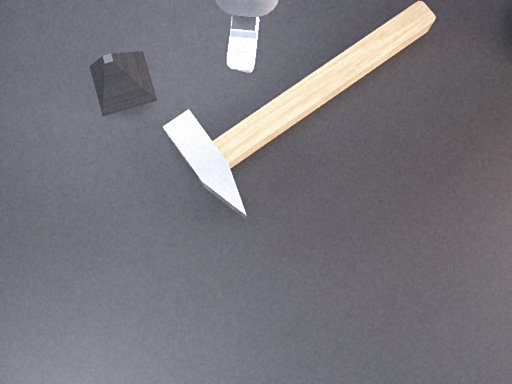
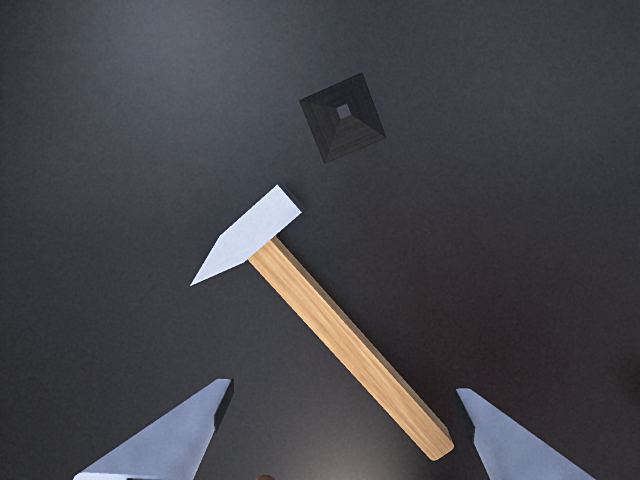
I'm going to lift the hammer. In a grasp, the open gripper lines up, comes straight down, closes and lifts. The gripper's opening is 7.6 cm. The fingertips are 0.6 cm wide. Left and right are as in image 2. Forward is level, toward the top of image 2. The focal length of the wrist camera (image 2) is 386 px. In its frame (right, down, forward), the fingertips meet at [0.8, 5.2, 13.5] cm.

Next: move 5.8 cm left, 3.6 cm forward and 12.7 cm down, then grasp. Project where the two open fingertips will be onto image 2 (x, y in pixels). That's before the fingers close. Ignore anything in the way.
[196, 224] and [310, 227]

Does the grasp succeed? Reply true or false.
true
